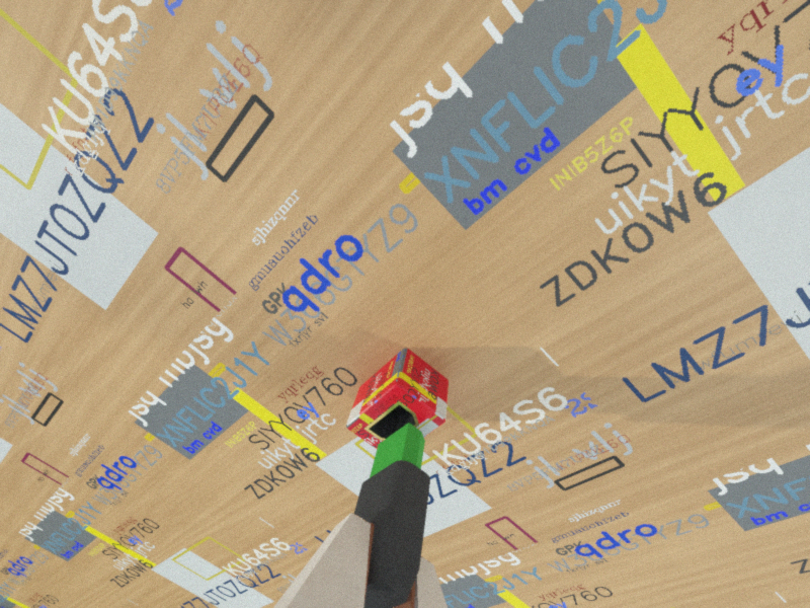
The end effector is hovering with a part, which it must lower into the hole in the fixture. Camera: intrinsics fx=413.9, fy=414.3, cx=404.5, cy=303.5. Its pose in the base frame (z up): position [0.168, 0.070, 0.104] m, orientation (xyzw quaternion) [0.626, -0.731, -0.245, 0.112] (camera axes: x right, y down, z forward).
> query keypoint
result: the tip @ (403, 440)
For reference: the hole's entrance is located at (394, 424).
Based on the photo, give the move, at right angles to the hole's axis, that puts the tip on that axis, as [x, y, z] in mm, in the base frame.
[3.7, 2.6, 0.0]
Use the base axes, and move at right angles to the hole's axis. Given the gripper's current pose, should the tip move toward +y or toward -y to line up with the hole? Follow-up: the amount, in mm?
+y, 3 mm
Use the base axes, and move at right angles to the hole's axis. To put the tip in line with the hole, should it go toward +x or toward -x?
+x
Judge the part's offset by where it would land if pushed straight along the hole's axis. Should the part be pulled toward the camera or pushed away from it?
pulled
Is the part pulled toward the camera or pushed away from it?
pushed
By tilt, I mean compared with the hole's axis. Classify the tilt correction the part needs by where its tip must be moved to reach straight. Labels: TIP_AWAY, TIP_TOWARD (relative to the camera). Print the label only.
TIP_AWAY
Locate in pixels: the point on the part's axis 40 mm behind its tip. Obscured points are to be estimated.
(373, 591)
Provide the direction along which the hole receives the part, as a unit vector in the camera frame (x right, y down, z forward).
[0.14, -0.50, 0.85]
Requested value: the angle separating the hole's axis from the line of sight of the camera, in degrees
47.4 degrees
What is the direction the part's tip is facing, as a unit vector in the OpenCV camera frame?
[0.16, -0.53, 0.83]
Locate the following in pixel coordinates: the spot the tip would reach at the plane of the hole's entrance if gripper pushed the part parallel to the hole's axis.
(405, 433)
